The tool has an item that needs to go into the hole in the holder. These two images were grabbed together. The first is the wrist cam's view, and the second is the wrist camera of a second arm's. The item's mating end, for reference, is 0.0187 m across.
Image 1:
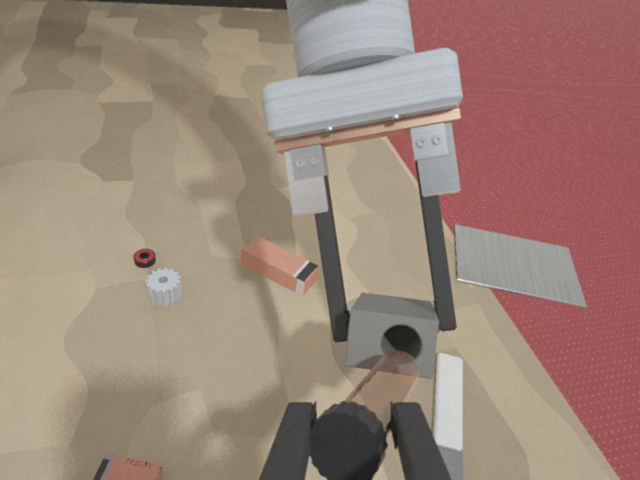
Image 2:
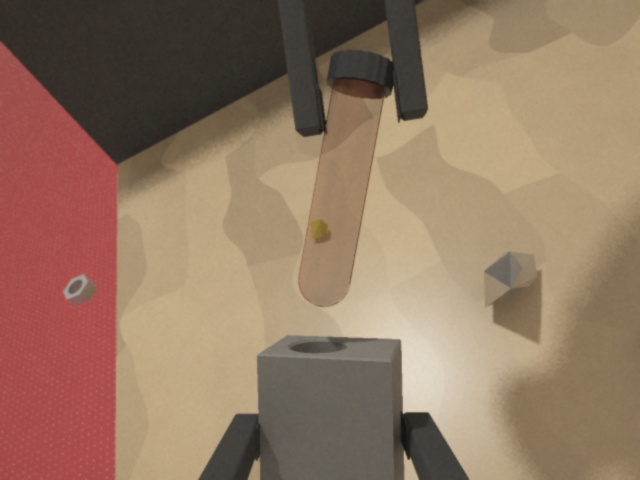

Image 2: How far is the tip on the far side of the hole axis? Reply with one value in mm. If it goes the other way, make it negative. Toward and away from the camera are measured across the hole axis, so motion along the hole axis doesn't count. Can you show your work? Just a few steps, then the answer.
Image 2: tip at [319, 306], hole at [318, 345]
Image 1: tip at [401, 366], hole at [401, 345]
Let g be the gap along the axis, d the offset away from image 2's camera, and s the offset to the right in image 2
s ≈ 0.7 mm
In image 2 it looks 13.6 mm out along the axis: 0.97 g + 0.23 d = 13.6
In image 1 it looks 9.6 mm out along the axis: 0.22 g + 0.96 d + 0.17 s = 9.6
Solving: g = 12.3 mm, d = 7.0 mm
Answer: 7.0
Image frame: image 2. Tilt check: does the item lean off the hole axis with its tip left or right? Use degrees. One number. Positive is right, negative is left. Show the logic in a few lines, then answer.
Tip at [319, 306]
50 mm back along its center line: [344, 166]
If it were straight, that would be at [316, 164]
The difference has a component of 28.7 px right
At about 2.84 px/mm, that's 28.7 / 2.84 = 10.1 mm
Its rear end leans asin(10.1 / 50) = 12° that way, so its tip points left
Answer: -12
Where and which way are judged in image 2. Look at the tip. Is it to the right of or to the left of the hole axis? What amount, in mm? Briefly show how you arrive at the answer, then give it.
Tip at [319, 306], hole at [318, 345]
Gap along the axis ≈ 12.3 mm
Pushed straight in, it lands at [320, 340]
Its miss has a component of 2.0 px right
Scale that way ≈ 2.88 px/mm
Offset = 2.0 / 2.88 = 0.7 mm
Answer: right, 0.7 mm
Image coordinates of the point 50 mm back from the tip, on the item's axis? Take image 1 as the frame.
[374, 405]
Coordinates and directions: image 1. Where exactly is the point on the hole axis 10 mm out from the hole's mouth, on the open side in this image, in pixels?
[400, 349]
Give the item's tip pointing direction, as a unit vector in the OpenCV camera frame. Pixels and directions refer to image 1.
[0.36, -0.05, 0.93]
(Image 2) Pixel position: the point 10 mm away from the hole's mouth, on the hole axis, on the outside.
[317, 316]
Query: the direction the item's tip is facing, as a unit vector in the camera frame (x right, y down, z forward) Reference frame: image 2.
[-0.18, 0.98, 0.02]
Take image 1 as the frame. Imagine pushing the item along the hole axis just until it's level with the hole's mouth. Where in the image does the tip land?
[401, 359]
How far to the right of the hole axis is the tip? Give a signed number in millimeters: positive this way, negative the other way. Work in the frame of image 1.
0.5
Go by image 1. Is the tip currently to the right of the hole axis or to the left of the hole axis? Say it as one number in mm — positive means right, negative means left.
0.5
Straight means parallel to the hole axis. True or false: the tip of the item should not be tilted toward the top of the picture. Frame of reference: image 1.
True
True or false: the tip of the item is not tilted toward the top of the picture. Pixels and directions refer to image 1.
False
